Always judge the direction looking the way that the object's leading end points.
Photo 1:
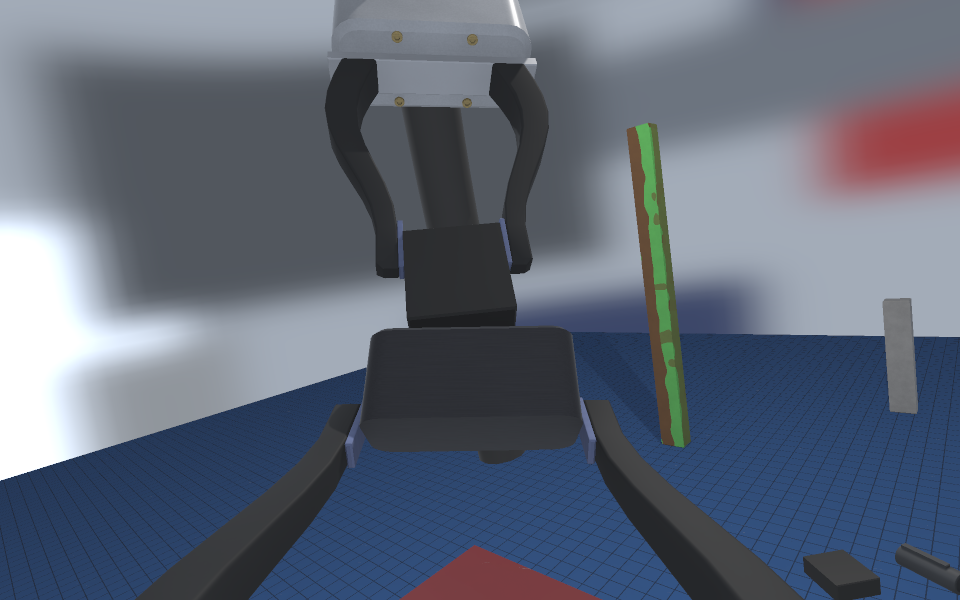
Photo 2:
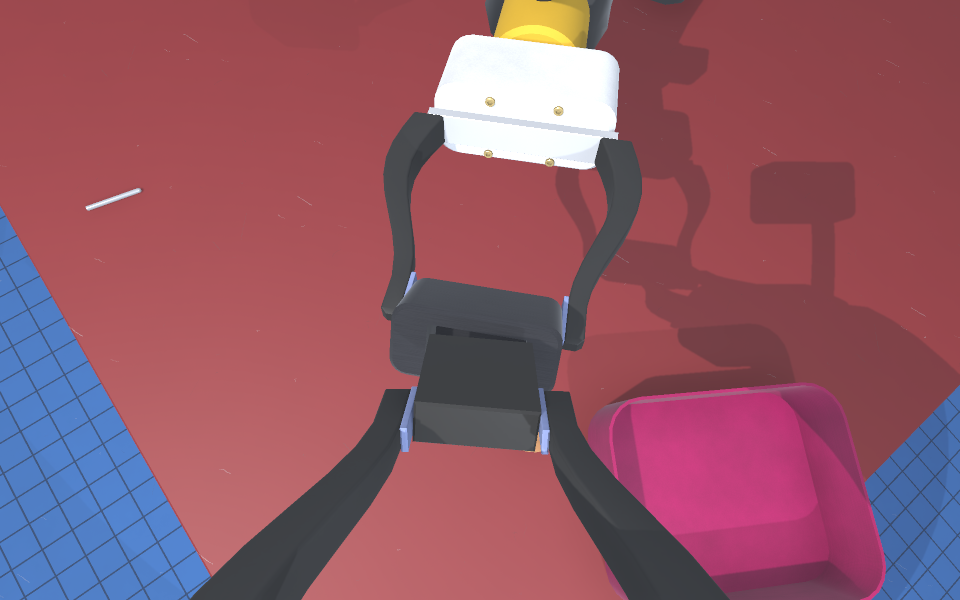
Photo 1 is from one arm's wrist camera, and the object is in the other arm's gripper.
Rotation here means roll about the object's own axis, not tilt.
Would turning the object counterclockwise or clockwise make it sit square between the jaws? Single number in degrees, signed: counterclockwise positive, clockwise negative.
5
